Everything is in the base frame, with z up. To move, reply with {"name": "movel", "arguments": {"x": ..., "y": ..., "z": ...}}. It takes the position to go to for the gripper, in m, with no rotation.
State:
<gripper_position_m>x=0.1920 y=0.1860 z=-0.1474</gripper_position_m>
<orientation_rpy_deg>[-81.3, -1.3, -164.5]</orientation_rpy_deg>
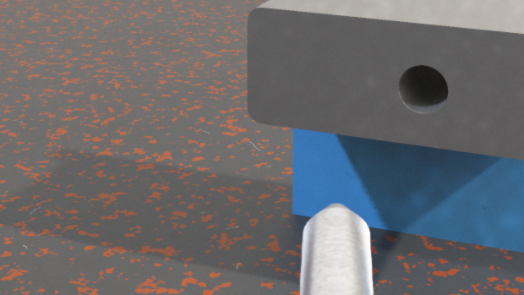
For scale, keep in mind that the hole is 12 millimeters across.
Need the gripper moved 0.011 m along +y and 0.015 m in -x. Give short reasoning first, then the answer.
Now at x=0.1920 y=0.1860 z=-0.1474
Move by x=-0.0150 y=0.0110 z=0.0000
x: 0.1920 - 0.0150 = 0.1770
y: 0.1860 + 0.0110 = 0.1970
z: -0.1474 + 0.0000 = -0.1474
Final answer: {"name": "movel", "arguments": {"x": 0.1770, "y": 0.1970, "z": -0.1474}}
